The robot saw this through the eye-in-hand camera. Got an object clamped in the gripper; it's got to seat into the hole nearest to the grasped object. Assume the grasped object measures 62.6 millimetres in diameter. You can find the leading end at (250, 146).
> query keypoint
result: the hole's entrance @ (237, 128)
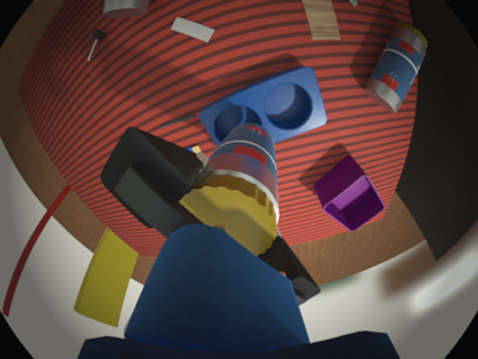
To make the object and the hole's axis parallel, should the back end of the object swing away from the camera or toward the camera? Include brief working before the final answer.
Leading end at (250, 146)
50 mm back along its center line: (245, 161)
If it were straight, that would be at (252, 168)
The difference has a component of 6.4 px toward the camera
At about 0.79 px/mm, that's 6.4 / 0.79 = 8.1 mm
Its back end leans asin(8.1 / 50) = 9° that way, so its leading end points away from the camera
Final answer: Away

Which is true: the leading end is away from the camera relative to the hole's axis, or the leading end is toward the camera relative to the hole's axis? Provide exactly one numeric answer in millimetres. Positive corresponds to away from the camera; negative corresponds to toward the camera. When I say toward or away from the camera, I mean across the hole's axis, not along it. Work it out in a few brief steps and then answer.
Leading end at (250, 146), hole at (237, 128)
Gap along the axis ≈ 19.5 mm
Pushed straight in, it lands at (249, 139)
Its miss has a component of 11.7 px away from the camera
Scale that way ≈ 0.66 px/mm
Offset = 11.7 / 0.66 = 17.7 mm
Final answer: 17.7

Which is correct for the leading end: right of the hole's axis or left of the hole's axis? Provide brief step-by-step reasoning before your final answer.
Leading end at (250, 146), hole at (237, 128)
Gap along the axis ≈ 19.5 mm
Pushed straight in, it lands at (249, 139)
Its miss has a component of 11.8 px right
Scale that way ≈ 0.73 px/mm
Offset = 11.8 / 0.73 = 16.2 mm
Final answer: Right

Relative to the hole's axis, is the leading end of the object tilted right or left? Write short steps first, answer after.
Leading end at (250, 146)
50 mm back along its center line: (245, 161)
If it were straight, that would be at (252, 168)
The difference has a component of 6.7 px left
At about 0.96 px/mm, that's 6.7 / 0.96 = 7.0 mm
Its back end leans asin(7.0 / 50) = 8° that way, so its leading end points right
Final answer: Right
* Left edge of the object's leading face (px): (228, 145)
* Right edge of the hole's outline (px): (261, 128)
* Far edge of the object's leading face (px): (249, 166)
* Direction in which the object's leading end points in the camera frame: [0.16, -0.49, 0.85]
